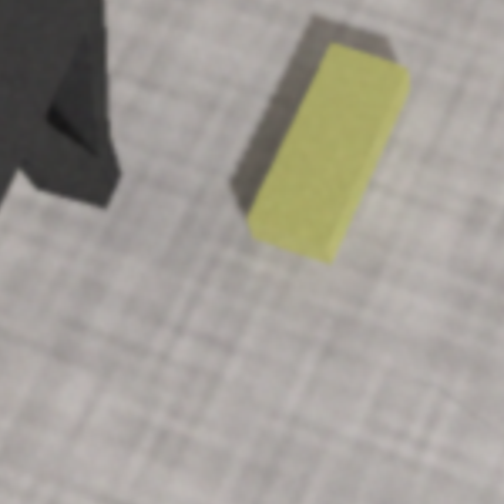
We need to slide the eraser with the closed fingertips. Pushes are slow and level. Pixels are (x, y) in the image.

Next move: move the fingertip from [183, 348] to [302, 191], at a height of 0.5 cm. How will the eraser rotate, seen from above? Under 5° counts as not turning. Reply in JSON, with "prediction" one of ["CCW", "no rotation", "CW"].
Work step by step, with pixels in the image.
In the image, it goes mostly up.
The center of mass is at [331, 151].
The push's line passes through the center of mass.
Pushing up, through the center of mass, slides it with almost no turn.
Answer: {"prediction": "no rotation"}
